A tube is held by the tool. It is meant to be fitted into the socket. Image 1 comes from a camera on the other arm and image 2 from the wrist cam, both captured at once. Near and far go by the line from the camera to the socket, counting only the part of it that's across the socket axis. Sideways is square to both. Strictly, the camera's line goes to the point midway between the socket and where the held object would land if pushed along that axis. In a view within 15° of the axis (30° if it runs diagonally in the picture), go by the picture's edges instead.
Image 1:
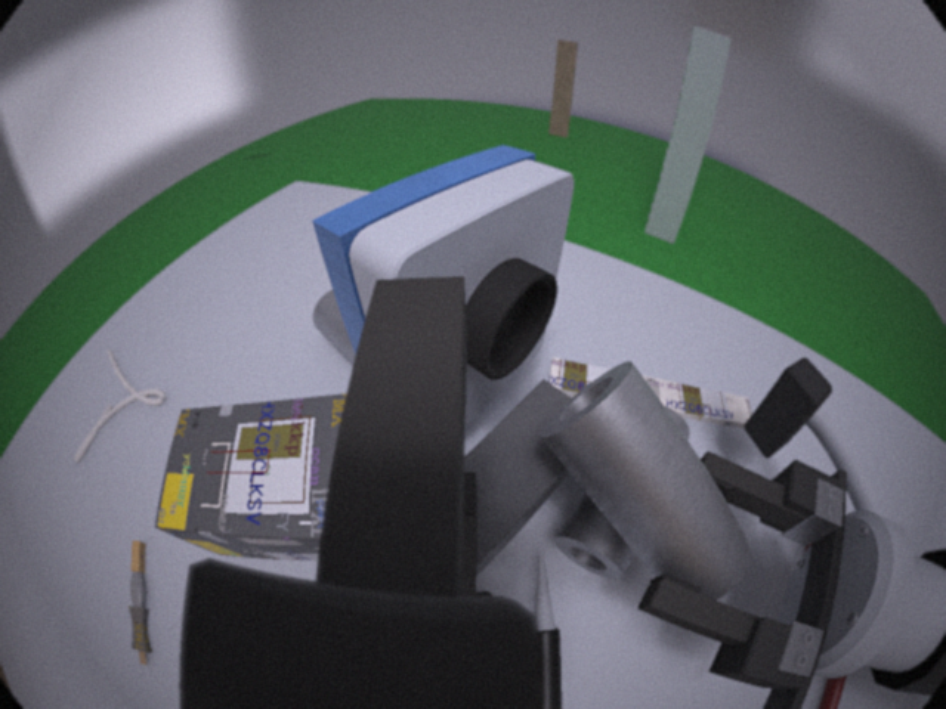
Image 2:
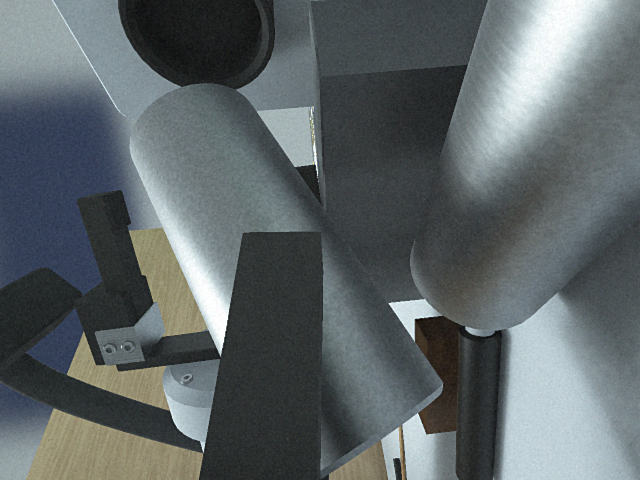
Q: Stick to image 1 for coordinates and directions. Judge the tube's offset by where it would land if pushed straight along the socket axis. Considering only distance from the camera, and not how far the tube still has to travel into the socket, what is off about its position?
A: It is too close to the camera
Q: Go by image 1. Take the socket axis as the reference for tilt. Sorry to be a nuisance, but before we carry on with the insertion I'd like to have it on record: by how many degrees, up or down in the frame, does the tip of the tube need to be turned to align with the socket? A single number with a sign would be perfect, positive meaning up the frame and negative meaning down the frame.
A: -19°
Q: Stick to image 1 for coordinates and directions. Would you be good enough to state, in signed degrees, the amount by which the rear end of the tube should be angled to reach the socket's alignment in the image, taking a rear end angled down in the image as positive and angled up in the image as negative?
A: -19°
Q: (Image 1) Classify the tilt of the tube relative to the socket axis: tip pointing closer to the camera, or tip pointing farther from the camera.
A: Closer
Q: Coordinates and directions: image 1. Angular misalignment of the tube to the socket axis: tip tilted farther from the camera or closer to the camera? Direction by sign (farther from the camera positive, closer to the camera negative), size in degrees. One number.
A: -17
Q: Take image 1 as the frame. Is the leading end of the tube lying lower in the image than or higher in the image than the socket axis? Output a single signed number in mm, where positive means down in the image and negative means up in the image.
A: 8.8
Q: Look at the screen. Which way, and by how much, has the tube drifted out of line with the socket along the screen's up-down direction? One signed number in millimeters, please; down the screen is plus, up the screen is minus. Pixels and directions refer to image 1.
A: +8.8 mm
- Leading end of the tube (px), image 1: (585, 398)
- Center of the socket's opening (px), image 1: (524, 329)
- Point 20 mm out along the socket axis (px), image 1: (570, 357)
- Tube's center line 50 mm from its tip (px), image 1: (667, 507)
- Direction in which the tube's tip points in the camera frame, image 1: [-0.63, -0.77, 0.11]
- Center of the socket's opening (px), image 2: (200, 30)
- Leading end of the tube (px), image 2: (198, 140)
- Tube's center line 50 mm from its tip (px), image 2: (278, 280)
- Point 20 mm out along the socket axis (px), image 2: (195, 70)
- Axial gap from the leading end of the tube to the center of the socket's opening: 33.5 mm
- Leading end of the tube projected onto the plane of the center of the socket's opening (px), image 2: (206, 69)
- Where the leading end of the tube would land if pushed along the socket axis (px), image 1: (503, 345)
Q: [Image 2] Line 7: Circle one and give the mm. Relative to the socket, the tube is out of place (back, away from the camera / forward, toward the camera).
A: Back, away from the camera, 12.9 mm
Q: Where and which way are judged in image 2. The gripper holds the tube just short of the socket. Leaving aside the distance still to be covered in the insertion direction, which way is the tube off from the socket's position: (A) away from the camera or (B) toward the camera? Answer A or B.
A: A
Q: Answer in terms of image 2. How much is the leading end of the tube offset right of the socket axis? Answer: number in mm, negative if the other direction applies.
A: 2.9
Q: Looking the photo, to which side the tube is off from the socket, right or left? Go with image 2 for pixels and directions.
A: Right
